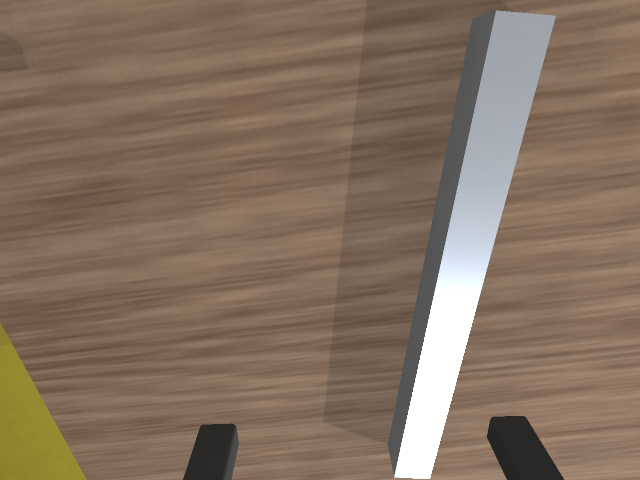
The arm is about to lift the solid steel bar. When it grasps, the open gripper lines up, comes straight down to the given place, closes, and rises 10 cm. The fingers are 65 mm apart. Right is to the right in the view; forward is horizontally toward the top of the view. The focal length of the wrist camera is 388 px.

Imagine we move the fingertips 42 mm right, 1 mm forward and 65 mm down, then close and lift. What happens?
It's held firmly, and lifts cleanly.

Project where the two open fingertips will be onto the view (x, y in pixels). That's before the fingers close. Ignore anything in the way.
[368, 296] and [524, 292]

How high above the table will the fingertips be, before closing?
7 mm
